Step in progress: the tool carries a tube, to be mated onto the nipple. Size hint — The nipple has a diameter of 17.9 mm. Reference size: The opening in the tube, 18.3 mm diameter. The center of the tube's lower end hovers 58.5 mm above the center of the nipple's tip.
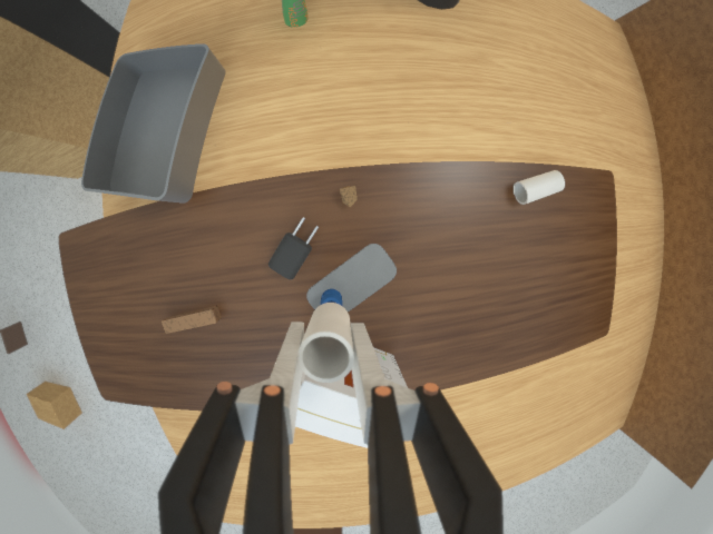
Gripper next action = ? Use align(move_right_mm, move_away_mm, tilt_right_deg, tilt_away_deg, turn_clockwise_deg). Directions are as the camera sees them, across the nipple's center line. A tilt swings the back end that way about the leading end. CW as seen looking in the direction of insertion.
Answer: align(0.0, 8.8, 1, 4, 0)
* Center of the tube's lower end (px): (330, 321)
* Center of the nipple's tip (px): (331, 306)
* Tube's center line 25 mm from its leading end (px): (328, 334)
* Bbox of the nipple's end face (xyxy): [322, 297, 340, 314]
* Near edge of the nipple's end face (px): (331, 297)
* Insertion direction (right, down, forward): [-0.07, -0.16, 0.99]
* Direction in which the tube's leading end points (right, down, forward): [-0.05, -0.08, 1.00]
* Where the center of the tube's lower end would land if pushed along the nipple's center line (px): (331, 295)
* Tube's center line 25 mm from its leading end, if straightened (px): (329, 338)
